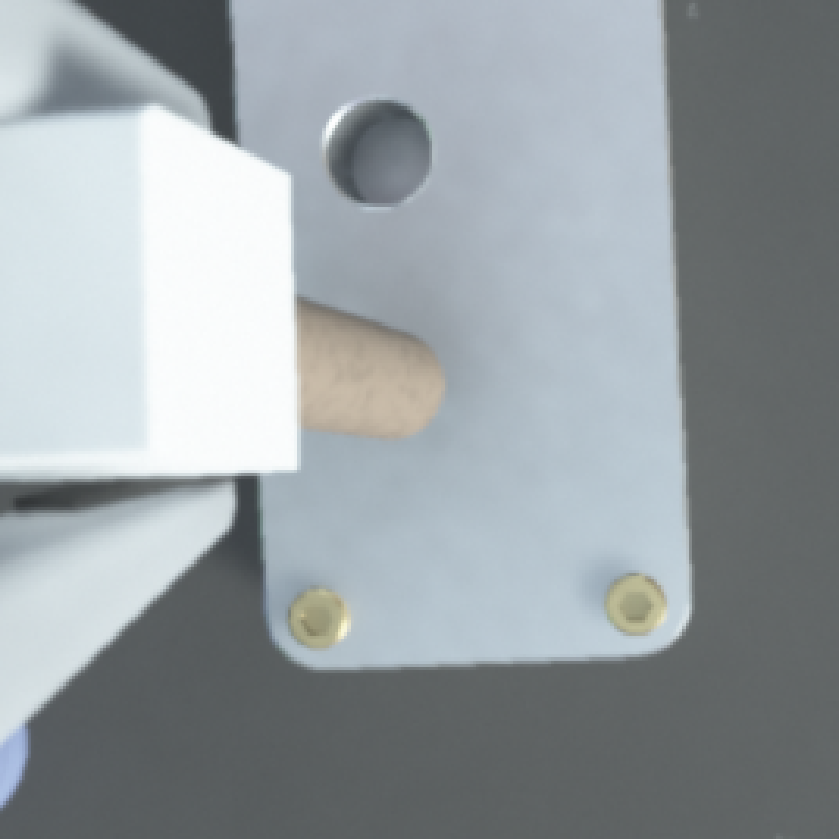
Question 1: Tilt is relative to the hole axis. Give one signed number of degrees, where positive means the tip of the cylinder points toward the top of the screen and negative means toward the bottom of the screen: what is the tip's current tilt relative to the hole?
-6

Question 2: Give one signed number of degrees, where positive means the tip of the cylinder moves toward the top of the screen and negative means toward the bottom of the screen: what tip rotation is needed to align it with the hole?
6

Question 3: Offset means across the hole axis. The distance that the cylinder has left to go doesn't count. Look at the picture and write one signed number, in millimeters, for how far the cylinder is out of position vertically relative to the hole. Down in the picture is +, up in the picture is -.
+22 mm

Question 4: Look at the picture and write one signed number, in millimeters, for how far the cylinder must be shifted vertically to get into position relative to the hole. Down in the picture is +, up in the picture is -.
-22 mm

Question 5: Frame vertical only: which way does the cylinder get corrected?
Toward the top

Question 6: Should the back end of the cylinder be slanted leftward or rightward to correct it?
It should be slanted rightward.

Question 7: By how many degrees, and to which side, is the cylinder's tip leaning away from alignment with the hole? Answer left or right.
10 degrees, right

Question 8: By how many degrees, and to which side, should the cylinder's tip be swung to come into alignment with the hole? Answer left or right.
10 degrees, left

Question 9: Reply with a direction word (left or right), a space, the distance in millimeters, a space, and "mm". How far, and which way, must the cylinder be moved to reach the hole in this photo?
left 3 mm

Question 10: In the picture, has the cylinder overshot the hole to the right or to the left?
It has overshot to the right.
